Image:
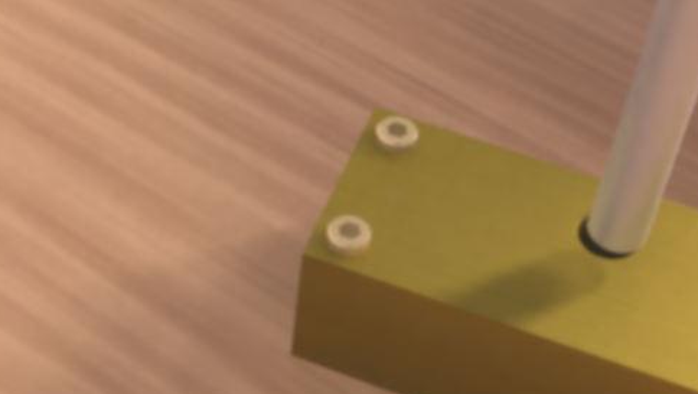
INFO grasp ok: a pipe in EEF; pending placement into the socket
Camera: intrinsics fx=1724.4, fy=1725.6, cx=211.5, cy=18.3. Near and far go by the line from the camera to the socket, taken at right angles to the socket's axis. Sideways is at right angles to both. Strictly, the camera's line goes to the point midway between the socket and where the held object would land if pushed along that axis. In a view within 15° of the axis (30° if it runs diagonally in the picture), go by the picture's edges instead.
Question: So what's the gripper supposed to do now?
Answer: Move the pipe 1 mm left and 5 mm away from the camera. Then guide it straight in.

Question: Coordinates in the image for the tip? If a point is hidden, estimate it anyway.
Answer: (617, 229)

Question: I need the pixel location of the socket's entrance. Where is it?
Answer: (607, 234)

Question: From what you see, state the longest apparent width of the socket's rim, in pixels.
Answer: 61 px

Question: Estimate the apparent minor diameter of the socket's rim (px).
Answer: 43 px

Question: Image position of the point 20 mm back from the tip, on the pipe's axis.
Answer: (647, 139)

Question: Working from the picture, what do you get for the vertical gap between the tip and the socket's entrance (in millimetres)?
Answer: 7 mm

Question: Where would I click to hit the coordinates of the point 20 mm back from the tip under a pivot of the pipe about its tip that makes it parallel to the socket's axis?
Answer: (645, 138)

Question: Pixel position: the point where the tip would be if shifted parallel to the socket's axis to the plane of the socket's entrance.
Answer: (607, 259)
